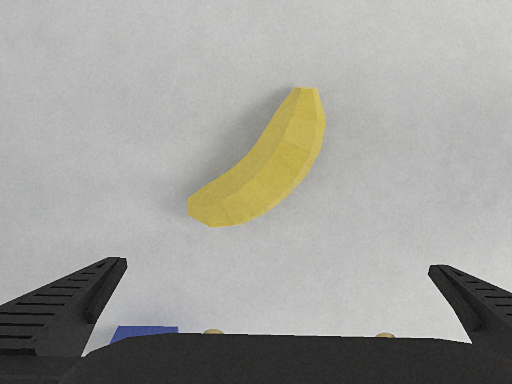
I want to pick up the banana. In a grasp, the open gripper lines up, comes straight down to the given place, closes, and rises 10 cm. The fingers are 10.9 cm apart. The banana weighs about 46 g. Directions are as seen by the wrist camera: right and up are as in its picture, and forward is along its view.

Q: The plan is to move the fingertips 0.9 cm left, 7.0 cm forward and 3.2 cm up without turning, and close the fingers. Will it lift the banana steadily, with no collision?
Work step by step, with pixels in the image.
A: Open fingertips: [155, 179] and [351, 184]
Their height above the table: 0.6 cm
Way in: clear.
The fingers overlap it by 2.1 cm from their tips.
Width at the pads: 5.0 cm
Once gripped, the pads press on it about 15° from head-on.
Weight: about 46 g
Center of mass: [261, 172], 1.0 cm horizontally from the middle of where it's gripped
The pads can hold that.
Answer: Yes.
